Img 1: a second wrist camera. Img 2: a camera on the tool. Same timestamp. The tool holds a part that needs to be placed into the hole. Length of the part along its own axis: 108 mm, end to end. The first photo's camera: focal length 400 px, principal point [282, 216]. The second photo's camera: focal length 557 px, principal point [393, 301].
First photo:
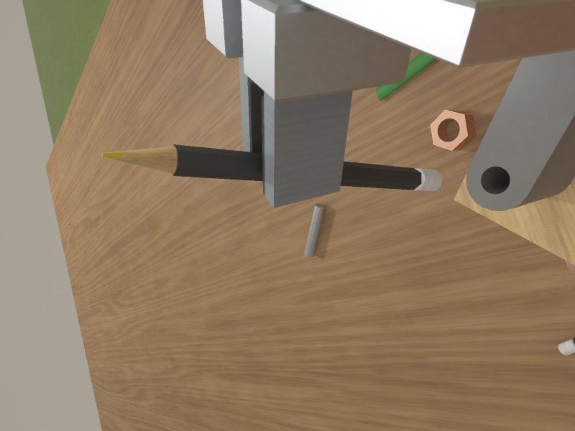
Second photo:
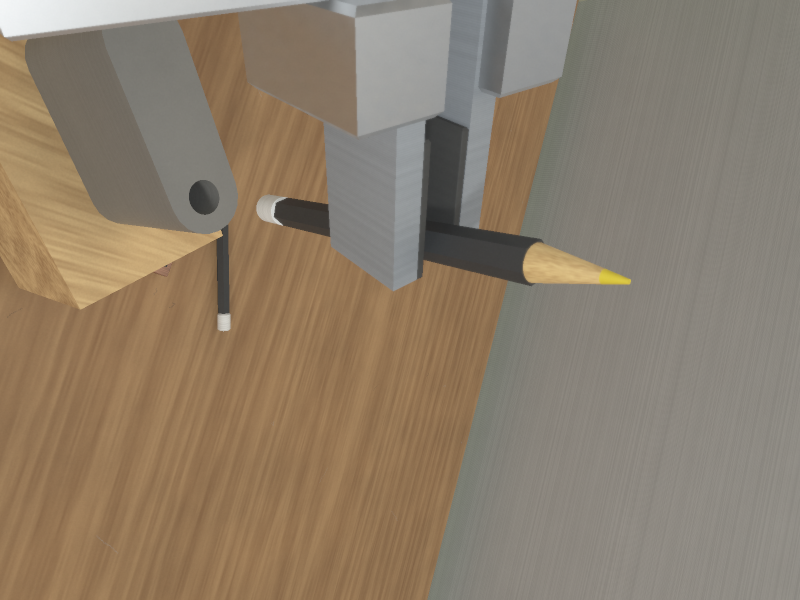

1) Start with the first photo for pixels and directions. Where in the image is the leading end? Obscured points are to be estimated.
[435, 180]
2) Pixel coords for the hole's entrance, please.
[495, 180]
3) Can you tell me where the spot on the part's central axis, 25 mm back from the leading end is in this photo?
[383, 176]
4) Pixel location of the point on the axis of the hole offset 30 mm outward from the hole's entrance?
[460, 186]
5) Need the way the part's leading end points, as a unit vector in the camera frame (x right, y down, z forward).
[0.86, 0.01, 0.51]
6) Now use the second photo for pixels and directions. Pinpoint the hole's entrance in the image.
[204, 197]
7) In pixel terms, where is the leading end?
[267, 207]
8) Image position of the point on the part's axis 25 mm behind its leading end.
[313, 217]
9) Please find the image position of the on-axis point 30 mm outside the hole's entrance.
[262, 200]
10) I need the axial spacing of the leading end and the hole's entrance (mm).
38.9
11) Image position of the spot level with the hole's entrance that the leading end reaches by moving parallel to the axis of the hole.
[190, 202]
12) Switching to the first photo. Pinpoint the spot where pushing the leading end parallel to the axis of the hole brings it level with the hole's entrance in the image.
[482, 173]
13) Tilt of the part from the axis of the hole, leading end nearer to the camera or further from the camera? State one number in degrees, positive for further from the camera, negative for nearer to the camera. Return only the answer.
-9.2
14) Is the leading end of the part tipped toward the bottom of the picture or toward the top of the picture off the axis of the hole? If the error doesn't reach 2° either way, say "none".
down
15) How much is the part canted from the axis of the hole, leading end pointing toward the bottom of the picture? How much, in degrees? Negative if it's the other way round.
8.8
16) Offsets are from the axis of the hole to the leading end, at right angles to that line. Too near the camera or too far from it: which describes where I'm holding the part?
Too far from it.
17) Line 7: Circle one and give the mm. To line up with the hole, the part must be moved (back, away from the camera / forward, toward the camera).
Forward, toward the camera, 4.3 mm
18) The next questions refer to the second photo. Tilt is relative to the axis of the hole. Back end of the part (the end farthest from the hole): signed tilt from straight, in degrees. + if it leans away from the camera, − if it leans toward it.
-12.2°
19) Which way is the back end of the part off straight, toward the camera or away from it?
Toward the camera, by 12.2°.
